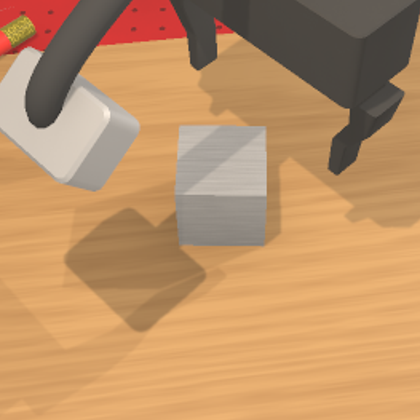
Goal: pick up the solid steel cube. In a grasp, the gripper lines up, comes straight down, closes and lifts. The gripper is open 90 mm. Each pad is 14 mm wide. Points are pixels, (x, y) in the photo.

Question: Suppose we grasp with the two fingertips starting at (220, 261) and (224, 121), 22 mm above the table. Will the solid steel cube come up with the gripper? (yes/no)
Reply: yes
